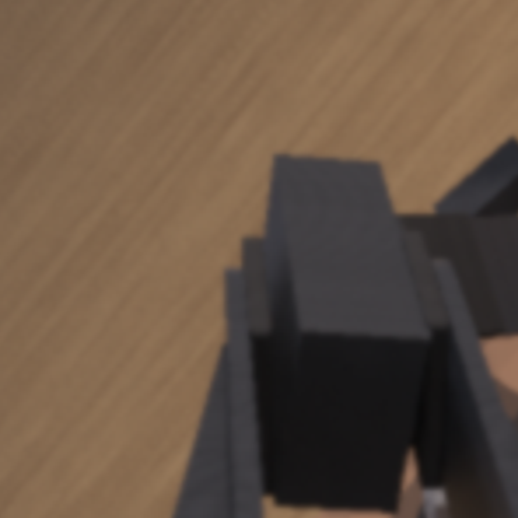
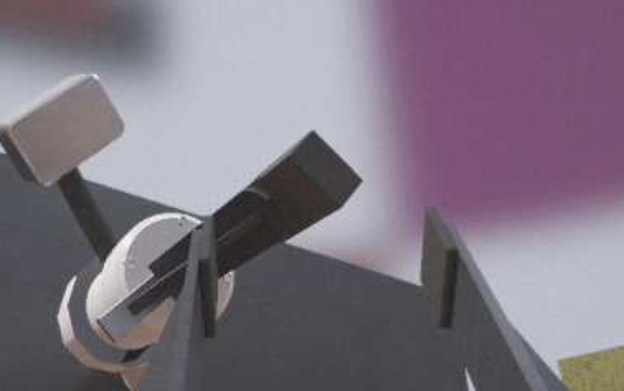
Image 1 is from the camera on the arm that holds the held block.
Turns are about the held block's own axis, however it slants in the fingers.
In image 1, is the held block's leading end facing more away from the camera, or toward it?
Away
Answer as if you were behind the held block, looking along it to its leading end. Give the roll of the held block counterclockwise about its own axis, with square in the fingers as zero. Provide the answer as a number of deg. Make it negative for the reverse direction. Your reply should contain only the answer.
-7
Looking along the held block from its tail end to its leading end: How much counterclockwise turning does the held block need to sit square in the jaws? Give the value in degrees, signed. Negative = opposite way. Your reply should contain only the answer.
7
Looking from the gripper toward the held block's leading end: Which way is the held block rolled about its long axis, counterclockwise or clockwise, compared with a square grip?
Clockwise
